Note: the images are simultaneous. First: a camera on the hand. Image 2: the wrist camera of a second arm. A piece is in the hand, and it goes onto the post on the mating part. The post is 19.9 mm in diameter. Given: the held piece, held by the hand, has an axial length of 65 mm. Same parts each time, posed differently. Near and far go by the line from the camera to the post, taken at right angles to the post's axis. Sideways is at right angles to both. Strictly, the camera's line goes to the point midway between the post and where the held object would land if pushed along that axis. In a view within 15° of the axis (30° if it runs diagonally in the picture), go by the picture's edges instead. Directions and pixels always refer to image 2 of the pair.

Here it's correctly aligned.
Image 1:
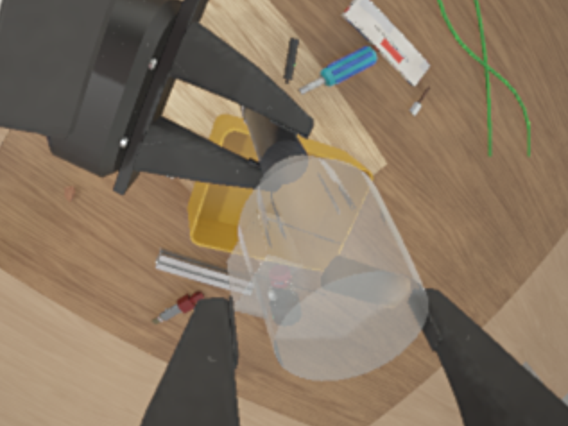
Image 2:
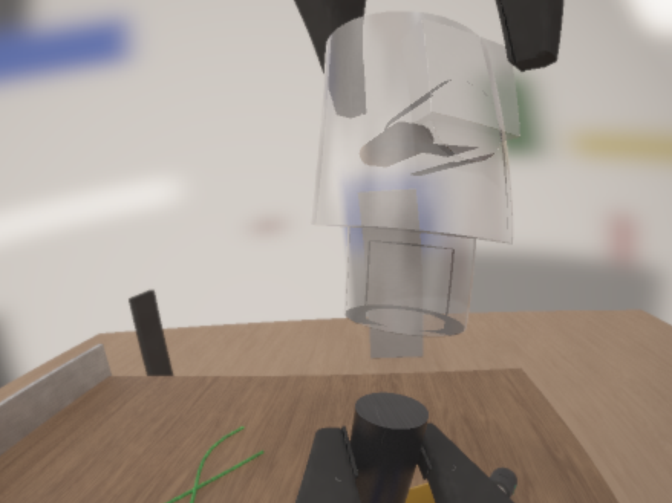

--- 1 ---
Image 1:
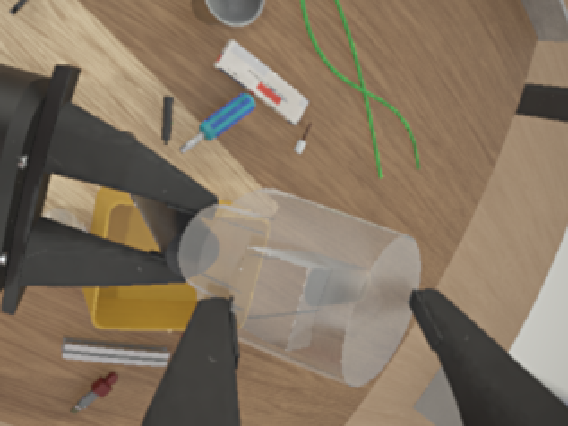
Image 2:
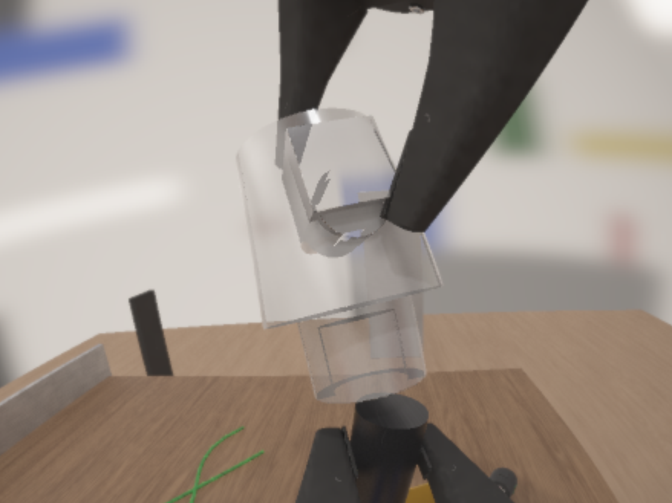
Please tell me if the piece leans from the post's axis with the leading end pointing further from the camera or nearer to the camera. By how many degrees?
8° nearer
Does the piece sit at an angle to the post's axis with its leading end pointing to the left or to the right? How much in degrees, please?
19° right

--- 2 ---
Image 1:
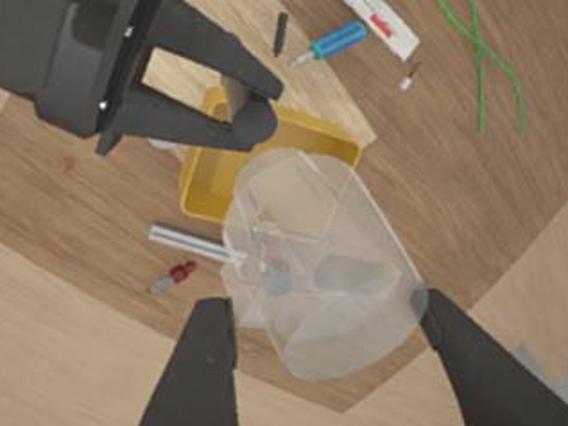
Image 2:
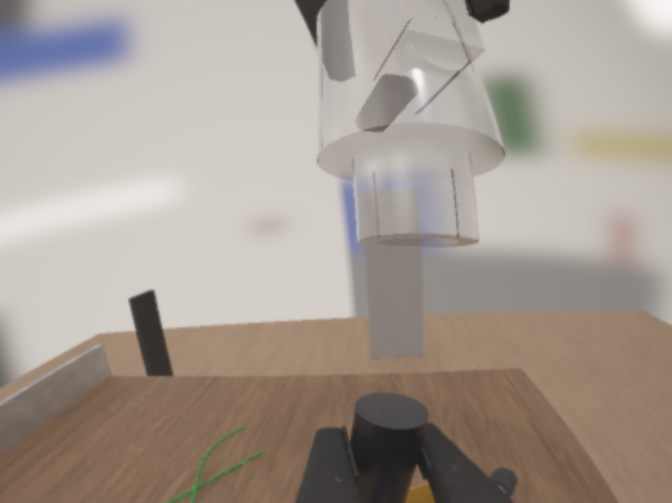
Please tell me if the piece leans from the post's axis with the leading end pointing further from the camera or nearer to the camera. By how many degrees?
7° nearer
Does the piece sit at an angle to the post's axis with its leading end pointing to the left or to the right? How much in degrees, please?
6° right
